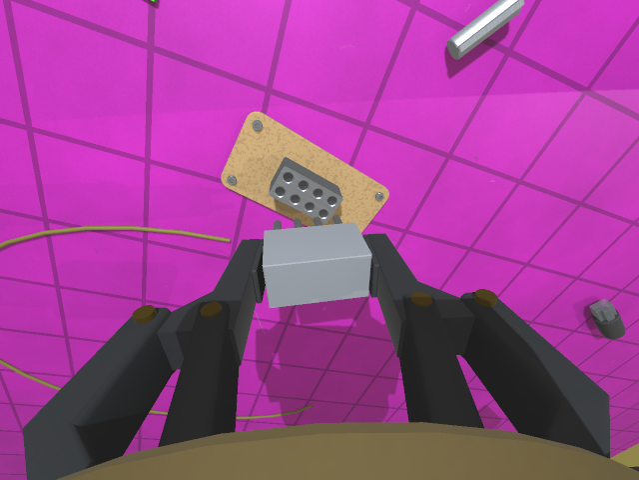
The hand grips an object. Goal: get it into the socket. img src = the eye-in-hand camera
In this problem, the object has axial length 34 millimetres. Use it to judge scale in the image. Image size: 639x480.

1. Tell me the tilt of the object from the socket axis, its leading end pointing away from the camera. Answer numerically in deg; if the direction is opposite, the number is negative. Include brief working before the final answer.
If it were straight, the object would be seen about 31° from end-on
It's seen about 30° from end-on
Its rear end leans 31 - 30 = 1° towards the camera, so its leading end points away from the camera
Answer: 1
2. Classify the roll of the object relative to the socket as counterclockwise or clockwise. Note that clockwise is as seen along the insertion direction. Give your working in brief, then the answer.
Across its leading end, its midline runs from [275, 232] to [338, 226]
Matched to the socket, that would run from [279, 216] to [334, 241]
So it's rolled about 33° counterclockwise
Answer: counterclockwise
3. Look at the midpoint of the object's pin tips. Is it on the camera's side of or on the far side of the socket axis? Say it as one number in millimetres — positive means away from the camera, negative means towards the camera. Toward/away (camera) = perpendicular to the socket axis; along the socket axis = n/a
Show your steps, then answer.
Leading end at [307, 229], socket at [306, 196]
Gap along the axis ≈ 23.2 mm
Pushed straight in, it lands at [305, 204]
Its miss has a component of 8.0 px away from the camera
Scale that way ≈ 1.91 px/mm
Offset = 8.0 / 1.91 = 4.2 mm
Answer: 4.2
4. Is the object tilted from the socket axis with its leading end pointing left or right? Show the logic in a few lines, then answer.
Leading end at [307, 229]
30 mm back along its center line: [317, 273]
If it were straight, that would be at [312, 276]
The difference has a component of 5.3 px right
At about 3.07 px/mm, that's 5.3 / 3.07 = 1.7 mm
Its rear end leans asin(1.7 / 30) = 3° that way, so its leading end points left
Answer: left
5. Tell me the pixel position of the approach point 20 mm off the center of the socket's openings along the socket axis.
[308, 216]
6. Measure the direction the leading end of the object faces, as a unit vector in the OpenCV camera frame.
[-0.14, -0.51, 0.85]
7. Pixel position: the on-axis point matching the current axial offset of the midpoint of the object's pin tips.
[309, 220]
